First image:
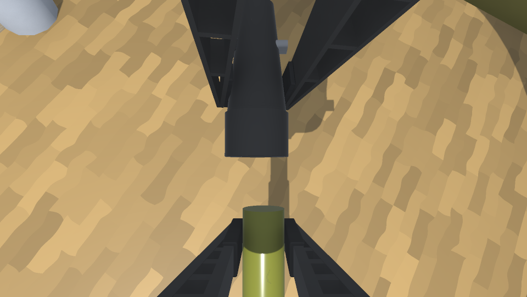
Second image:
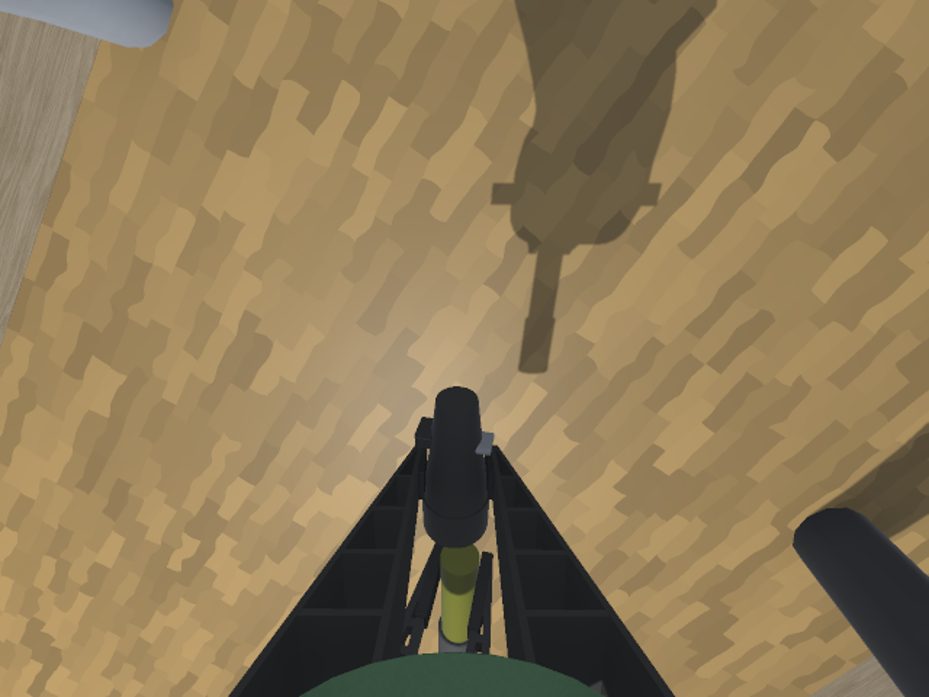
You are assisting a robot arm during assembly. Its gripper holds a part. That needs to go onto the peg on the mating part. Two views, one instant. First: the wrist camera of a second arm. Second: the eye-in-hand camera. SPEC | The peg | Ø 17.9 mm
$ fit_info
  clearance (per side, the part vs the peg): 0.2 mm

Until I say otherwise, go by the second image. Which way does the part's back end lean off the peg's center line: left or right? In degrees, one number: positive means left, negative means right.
0.0

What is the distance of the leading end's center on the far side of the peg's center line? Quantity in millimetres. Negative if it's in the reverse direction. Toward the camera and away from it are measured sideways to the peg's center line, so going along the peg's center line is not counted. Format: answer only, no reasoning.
3.8

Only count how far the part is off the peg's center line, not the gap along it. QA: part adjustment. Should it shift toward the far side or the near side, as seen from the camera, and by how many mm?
Near side, 3.8 mm
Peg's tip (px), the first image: [263, 208]
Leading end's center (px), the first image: [256, 156]
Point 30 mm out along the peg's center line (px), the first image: [263, 138]
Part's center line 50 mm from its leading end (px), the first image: [256, 46]
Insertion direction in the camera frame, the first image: [0.00, 1.00, -0.05]
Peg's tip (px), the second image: [460, 556]
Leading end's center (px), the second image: [455, 519]
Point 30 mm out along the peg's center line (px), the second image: [460, 515]
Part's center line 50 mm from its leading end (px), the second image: [456, 437]
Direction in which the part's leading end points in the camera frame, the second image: [-0.02, 0.82, 0.57]
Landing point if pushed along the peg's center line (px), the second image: [455, 549]
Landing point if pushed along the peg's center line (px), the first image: [256, 207]

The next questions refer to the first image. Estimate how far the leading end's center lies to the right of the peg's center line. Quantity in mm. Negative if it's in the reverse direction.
-3.0
